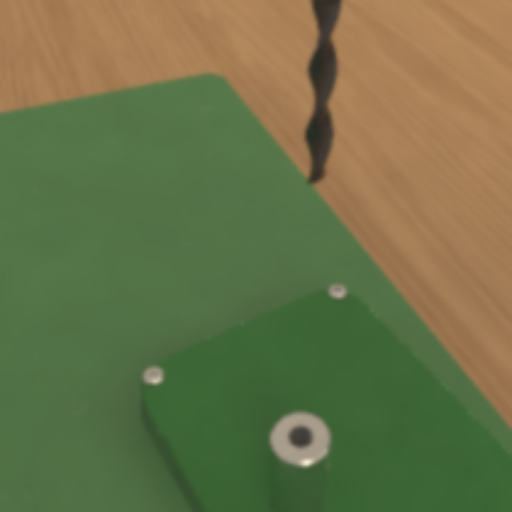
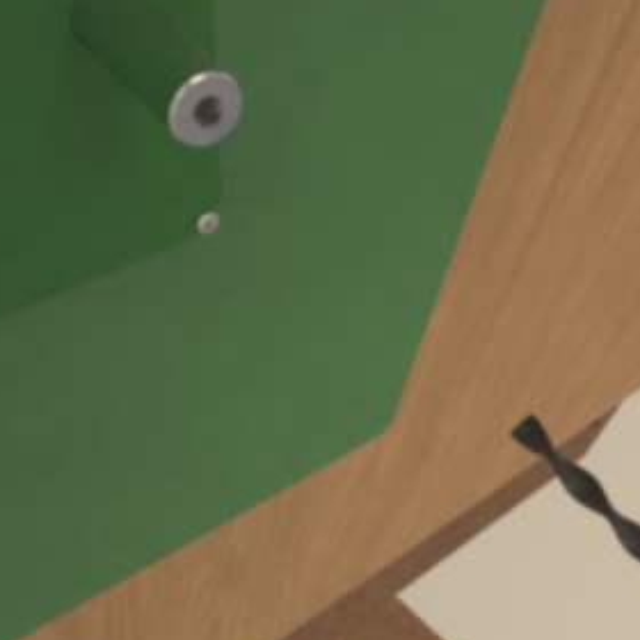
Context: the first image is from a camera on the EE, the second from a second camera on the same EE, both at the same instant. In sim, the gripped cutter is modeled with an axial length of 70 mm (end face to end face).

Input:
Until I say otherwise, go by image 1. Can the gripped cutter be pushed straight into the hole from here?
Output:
Yes. It's lined up and straight, so slide it straight in.
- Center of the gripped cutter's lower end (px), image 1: [316, 177]
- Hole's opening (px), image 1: [300, 436]
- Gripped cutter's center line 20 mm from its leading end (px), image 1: [321, 88]
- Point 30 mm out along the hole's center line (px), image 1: [306, 335]
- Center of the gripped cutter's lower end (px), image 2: [520, 424]
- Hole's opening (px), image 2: [208, 112]
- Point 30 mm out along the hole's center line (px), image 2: [346, 249]
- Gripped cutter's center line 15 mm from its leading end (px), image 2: [581, 485]
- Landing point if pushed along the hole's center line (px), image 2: [208, 111]
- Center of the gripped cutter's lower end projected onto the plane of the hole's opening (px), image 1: [301, 436]
